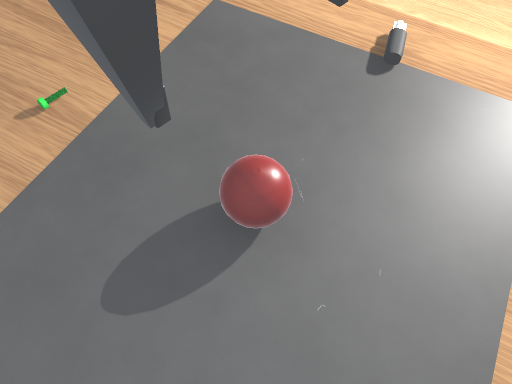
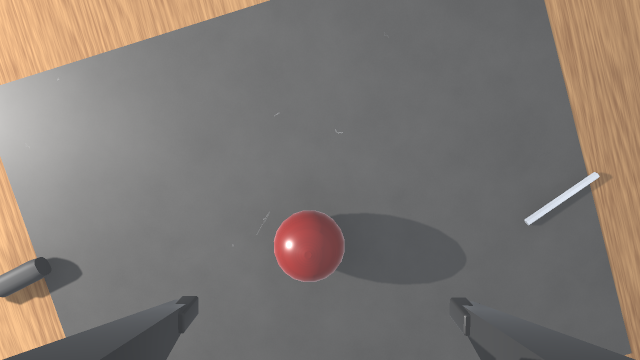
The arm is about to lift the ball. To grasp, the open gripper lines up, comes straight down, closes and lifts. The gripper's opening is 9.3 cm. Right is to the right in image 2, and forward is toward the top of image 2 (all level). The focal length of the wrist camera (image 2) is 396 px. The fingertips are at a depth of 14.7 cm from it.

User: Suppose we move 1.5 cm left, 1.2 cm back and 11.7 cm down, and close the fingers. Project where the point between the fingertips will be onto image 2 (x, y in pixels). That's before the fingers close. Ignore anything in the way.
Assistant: (300, 253)

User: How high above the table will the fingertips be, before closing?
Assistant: 2.7 cm

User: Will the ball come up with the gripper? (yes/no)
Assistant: yes
